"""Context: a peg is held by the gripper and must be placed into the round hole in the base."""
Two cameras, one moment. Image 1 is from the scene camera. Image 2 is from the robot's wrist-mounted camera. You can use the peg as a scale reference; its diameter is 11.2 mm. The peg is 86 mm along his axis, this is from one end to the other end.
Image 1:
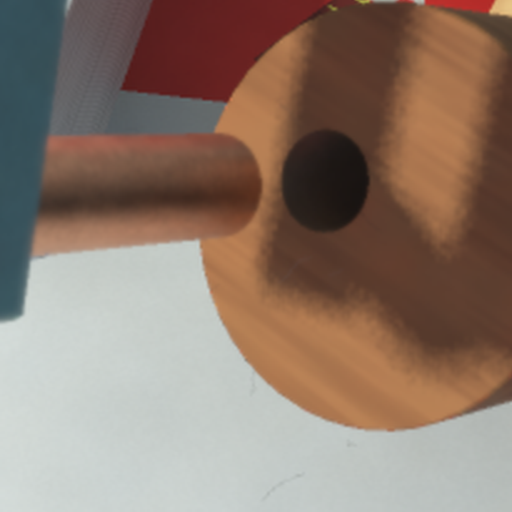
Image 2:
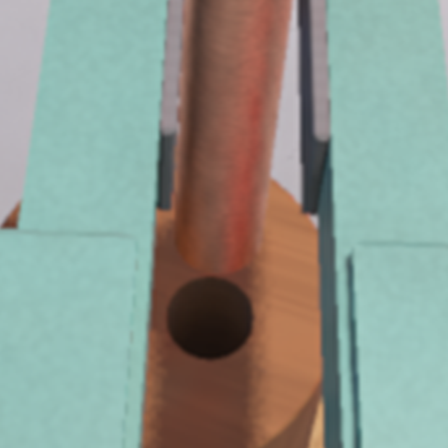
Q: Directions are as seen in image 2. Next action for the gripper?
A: It's lined up and straight, so slide it straight in.

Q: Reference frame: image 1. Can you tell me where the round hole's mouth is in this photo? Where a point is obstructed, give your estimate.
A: [324, 181]

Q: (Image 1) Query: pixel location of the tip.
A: [218, 185]

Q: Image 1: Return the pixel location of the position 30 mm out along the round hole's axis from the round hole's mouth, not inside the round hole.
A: [179, 187]

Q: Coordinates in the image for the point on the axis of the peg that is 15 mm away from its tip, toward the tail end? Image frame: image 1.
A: [136, 190]

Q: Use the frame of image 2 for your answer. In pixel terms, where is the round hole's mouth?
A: [210, 317]

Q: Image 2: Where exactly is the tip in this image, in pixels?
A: [218, 233]

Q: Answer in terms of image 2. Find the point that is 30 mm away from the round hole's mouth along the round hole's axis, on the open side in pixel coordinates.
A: [220, 202]

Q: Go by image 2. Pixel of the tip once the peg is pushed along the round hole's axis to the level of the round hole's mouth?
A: [210, 317]

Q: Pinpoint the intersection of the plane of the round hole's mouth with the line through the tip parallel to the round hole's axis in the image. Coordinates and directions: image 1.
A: [324, 181]
